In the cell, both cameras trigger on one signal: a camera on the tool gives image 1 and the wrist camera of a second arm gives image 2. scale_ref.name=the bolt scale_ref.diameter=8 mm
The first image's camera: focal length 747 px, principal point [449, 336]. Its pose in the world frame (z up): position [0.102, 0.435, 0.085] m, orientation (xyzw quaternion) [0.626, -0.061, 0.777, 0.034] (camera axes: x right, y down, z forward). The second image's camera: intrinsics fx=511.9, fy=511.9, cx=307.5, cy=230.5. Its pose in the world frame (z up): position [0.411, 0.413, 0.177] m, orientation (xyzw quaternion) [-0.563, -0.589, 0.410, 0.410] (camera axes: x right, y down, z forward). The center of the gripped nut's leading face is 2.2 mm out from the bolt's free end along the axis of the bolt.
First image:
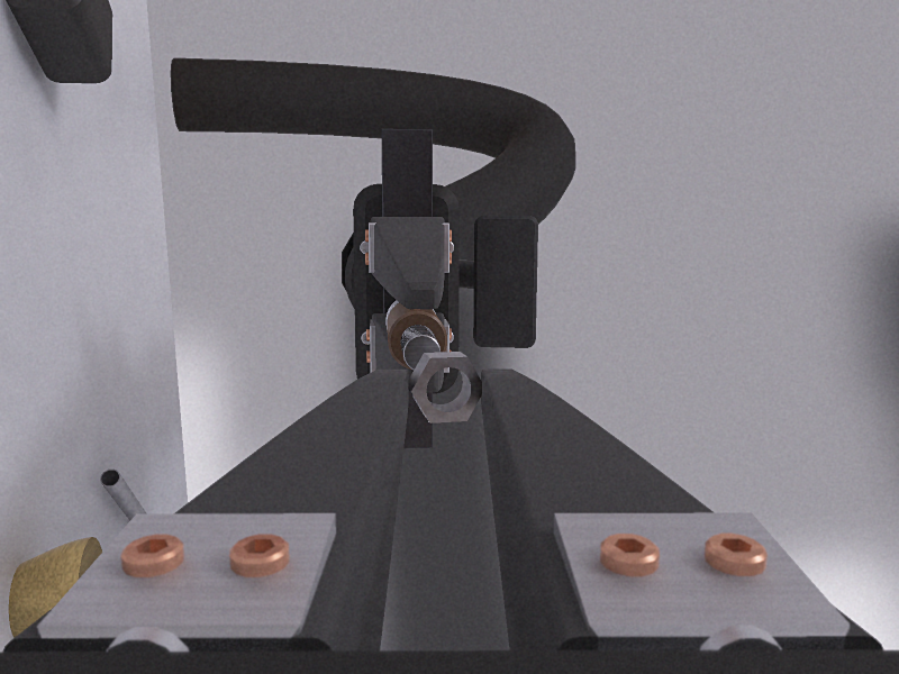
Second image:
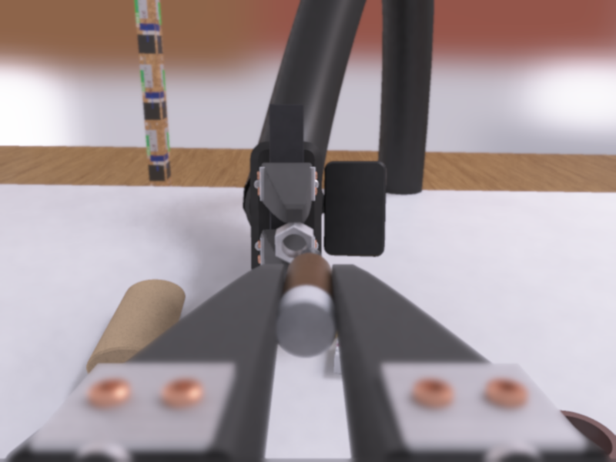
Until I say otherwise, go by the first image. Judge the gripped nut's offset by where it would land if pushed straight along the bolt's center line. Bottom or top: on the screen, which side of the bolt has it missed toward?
bottom

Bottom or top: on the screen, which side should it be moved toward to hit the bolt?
top

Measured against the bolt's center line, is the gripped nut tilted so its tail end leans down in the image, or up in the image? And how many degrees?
0°

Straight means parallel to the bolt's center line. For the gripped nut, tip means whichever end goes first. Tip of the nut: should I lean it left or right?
Right.
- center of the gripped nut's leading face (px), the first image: [441, 383]
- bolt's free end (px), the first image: [422, 353]
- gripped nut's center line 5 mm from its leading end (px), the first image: [446, 388]
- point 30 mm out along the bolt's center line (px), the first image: [431, 381]
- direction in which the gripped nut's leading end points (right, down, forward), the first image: [-0.22, -0.14, 0.97]
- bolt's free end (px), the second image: [310, 258]
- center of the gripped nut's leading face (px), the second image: [294, 246]
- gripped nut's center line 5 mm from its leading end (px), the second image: [294, 241]
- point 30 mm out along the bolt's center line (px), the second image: [312, 239]
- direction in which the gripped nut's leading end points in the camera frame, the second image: [-0.02, 0.33, -0.94]
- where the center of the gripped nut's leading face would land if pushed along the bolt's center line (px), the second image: [293, 247]
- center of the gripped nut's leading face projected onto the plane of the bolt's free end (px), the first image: [440, 381]

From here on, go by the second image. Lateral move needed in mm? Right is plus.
6 mm

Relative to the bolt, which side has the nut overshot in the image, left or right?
Left

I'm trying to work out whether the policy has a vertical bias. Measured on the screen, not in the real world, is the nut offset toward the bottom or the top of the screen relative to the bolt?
Top

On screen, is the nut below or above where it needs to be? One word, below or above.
above
